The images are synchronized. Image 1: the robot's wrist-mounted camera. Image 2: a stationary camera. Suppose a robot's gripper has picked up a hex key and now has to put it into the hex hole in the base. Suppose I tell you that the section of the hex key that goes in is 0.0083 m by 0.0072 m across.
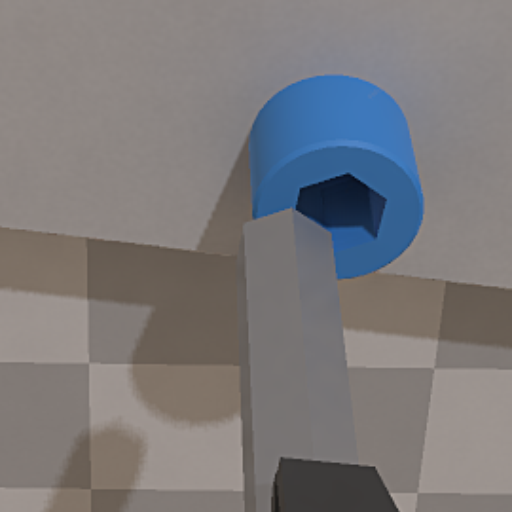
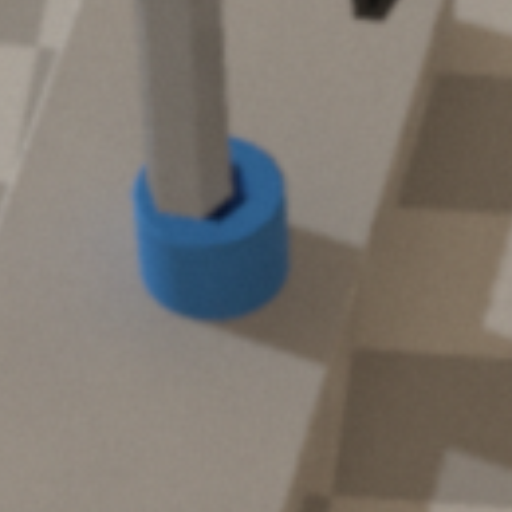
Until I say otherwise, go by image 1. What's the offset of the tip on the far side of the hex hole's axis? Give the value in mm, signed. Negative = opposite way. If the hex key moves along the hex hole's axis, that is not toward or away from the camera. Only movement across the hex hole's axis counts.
-2

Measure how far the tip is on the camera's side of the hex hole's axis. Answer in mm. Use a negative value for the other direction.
2

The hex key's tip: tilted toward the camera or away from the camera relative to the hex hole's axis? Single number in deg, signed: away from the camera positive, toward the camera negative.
-1

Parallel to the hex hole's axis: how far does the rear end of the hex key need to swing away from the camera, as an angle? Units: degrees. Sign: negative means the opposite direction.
-1

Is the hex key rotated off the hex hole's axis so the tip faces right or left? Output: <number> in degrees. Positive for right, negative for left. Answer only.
0
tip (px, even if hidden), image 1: (283, 244)
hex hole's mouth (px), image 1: (338, 214)
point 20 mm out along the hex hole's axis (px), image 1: (359, 369)
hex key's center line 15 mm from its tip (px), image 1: (292, 368)
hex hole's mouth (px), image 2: (209, 189)
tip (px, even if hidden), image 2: (189, 190)
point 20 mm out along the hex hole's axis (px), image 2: (197, 50)
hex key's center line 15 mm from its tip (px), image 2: (182, 85)
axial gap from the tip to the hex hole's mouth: 6 mm
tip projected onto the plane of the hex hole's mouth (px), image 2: (192, 229)
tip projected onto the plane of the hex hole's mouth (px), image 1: (279, 204)

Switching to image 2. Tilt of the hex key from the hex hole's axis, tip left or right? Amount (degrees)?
left, 1 degree
